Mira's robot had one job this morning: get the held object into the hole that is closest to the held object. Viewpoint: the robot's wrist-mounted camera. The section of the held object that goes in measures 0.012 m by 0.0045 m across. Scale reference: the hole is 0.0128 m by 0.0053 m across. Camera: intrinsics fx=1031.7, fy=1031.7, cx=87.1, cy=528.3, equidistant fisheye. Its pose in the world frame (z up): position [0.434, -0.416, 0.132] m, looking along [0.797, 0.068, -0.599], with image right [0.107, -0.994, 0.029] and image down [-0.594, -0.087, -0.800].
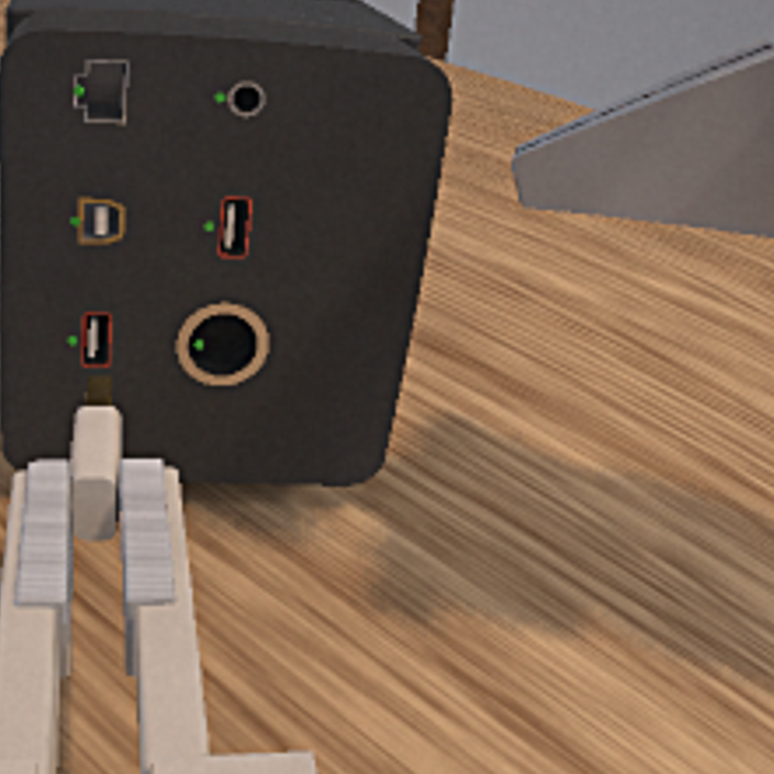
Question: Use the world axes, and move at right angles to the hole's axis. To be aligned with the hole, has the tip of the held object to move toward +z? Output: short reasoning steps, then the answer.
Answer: Move to the right ≈ -0.7 mm, along [0.10, -0.99, 0.04]
Move away from the viewer ≈ 7.4 mm, along [0.00, -0.04, -1.00]
z: -0.7 × 0.04 + 7.4 × -1.0 = -7.4 mm
Final answer: no
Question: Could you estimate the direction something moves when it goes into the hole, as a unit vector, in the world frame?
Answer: [0.99, 0.10, 0.00]
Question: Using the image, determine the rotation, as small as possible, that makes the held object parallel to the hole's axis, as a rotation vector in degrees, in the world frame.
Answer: [0, 0, 2]
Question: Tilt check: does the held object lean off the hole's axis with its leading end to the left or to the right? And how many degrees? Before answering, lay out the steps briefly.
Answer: Leading end at x=100, y=404
30 mm back along its center line: x=94, y=496
If it were straight, that would be at x=101, y=497
The difference has a component of 6.8 px to the left
At about 6.18 px/mm, that's 6.8 / 6.18 = 1.1 mm
Its rear end leans asin(1.1 / 30) = 2° that way, so its leading end points to the right
Final answer: 2 deg right
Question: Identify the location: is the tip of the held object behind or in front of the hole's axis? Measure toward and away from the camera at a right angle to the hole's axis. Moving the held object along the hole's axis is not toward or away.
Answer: in front
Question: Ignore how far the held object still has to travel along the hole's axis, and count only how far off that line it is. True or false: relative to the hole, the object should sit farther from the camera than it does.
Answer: True
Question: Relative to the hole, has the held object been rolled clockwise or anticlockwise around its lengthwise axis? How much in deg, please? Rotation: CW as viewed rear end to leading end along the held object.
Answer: 4 deg anticlockwise
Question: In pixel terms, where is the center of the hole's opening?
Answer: x=96, y=340
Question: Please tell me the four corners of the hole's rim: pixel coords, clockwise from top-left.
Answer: x=85, y=314, x=109, y=315, x=107, y=366, x=84, y=365
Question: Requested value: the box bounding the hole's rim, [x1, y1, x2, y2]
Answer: [84, 314, 109, 366]
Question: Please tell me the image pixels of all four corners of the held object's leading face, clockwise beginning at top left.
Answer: x=87, y=376, x=112, y=376, x=113, y=431, x=89, y=432
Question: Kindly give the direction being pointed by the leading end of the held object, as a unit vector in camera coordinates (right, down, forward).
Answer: [0.04, -0.60, 0.80]
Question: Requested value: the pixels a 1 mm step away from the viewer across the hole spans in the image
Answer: 4.0
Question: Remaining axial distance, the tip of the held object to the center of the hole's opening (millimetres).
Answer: 41.6 mm
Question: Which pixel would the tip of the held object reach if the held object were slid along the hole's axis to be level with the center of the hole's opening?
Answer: x=99, y=311
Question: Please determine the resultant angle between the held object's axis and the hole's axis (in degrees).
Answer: 2
